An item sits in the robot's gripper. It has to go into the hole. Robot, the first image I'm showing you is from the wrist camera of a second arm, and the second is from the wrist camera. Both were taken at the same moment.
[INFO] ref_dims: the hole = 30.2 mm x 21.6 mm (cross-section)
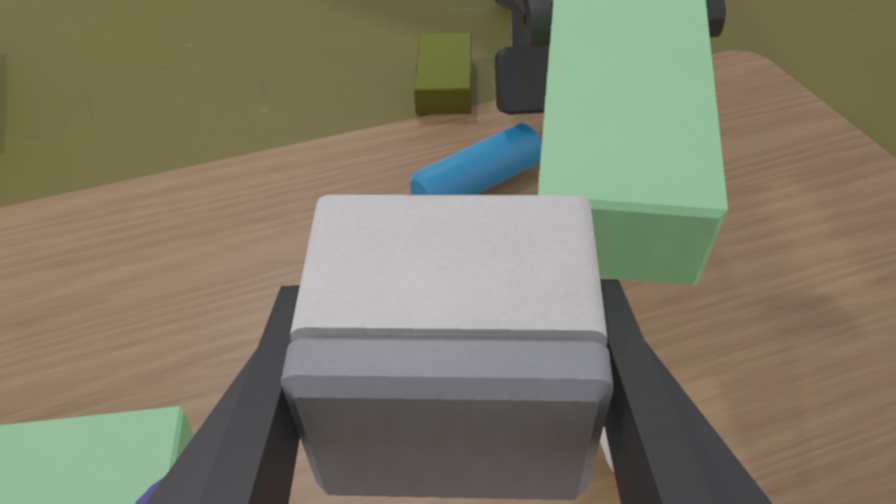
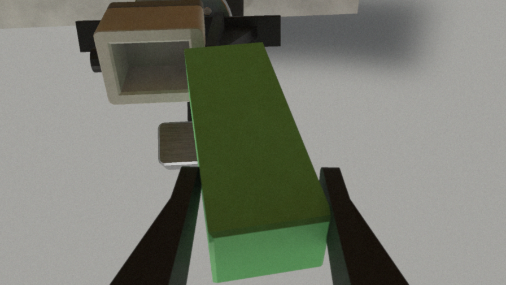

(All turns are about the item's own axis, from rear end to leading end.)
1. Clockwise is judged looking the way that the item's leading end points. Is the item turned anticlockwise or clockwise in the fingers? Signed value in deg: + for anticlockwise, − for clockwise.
-1
